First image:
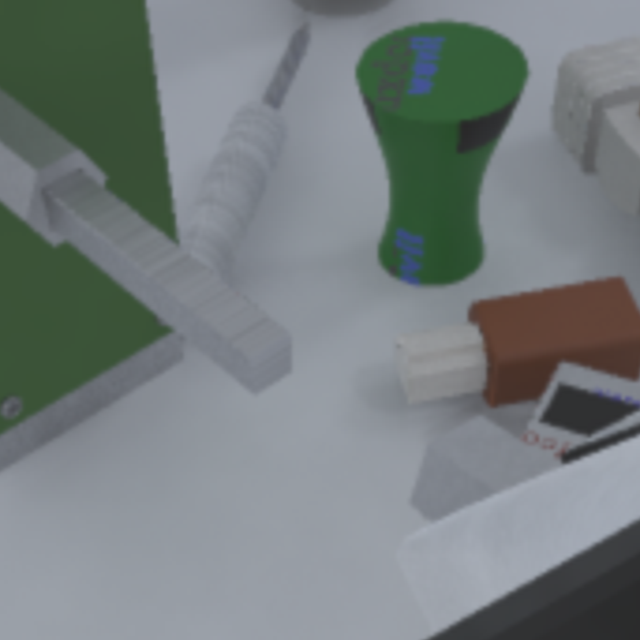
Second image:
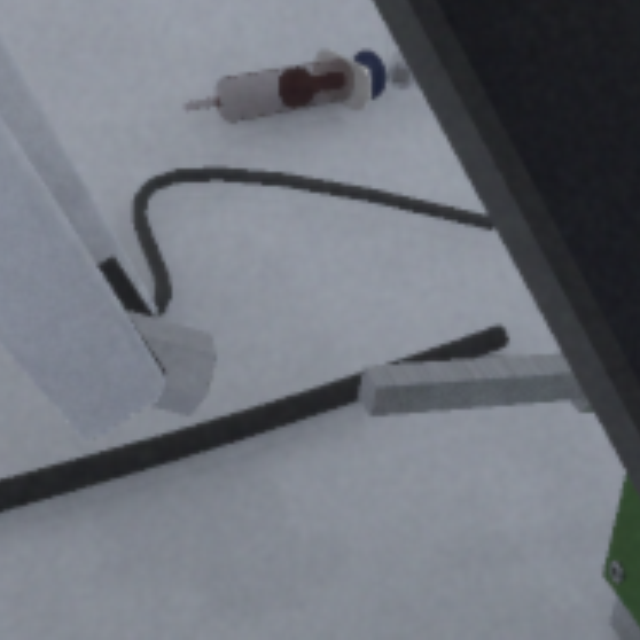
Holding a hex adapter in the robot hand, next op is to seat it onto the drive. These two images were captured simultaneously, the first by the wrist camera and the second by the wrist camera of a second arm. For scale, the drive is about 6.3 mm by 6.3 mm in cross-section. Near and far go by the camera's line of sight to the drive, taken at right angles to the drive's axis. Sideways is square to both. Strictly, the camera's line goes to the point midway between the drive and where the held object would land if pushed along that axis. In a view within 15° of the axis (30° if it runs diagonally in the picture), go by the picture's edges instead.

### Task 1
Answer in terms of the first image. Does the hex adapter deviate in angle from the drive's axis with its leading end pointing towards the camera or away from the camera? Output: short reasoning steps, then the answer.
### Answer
If it were straight, the hex adapter would be seen about 63° from end-on
It's seen about 46° from end-on
Its rear end leans 63 - 46 = 17° towards the camera, so its leading end points away from the camera
Final answer: away
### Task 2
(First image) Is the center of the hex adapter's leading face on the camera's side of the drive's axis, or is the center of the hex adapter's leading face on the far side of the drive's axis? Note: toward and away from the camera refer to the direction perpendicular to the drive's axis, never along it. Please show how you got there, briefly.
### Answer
The first image: leading end at (459, 473), drive at (271, 364)
The second image: leading end at (202, 374), drive at (367, 391)
Let g be the gap along the axis, d the offset away from the first image's camera, and s the offset downward in the first image
s ≈ -3.5 mm
In the first image it looks 22.6 mm out along the axis: 0.81 g + 0.59 d + 0.01 s = 22.6
In the second image it looks -4.5 mm across the axis (down is positive): 1.0 d - 0.02 s = -4.5
Solving: g = 31.3 mm, d = -4.6 mm
Final answer: camera's side
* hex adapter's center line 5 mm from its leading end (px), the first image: (487, 493)
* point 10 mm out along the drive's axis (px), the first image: (326, 408)
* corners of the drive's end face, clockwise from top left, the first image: (249, 356), (290, 331), (292, 371), (253, 396)
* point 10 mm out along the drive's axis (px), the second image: (314, 395)
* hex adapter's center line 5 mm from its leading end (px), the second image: (174, 367)
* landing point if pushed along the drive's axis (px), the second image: (373, 363)
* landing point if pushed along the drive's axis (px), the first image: (271, 325)
